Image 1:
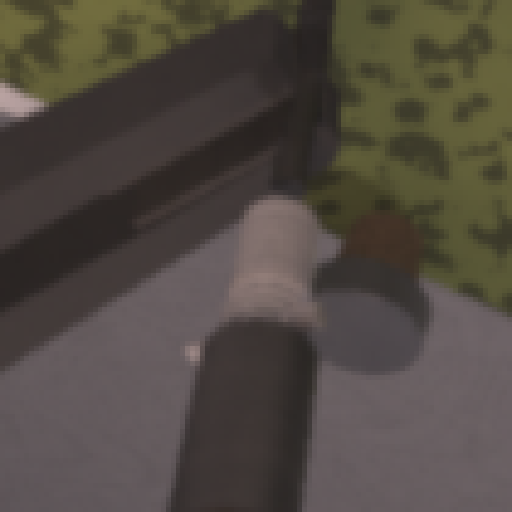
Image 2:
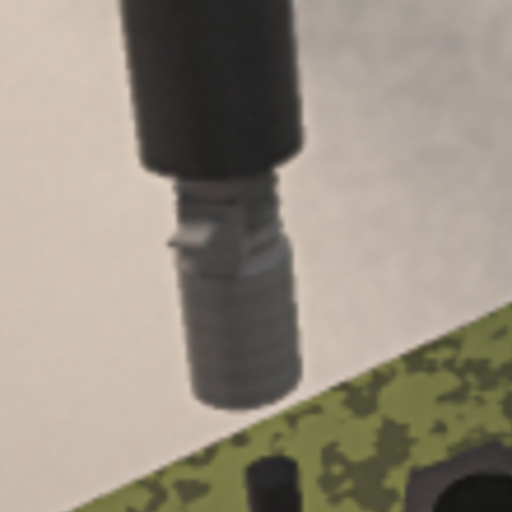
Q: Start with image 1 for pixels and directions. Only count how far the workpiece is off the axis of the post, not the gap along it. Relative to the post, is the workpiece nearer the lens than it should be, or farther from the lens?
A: Nearer
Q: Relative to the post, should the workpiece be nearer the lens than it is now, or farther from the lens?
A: Farther
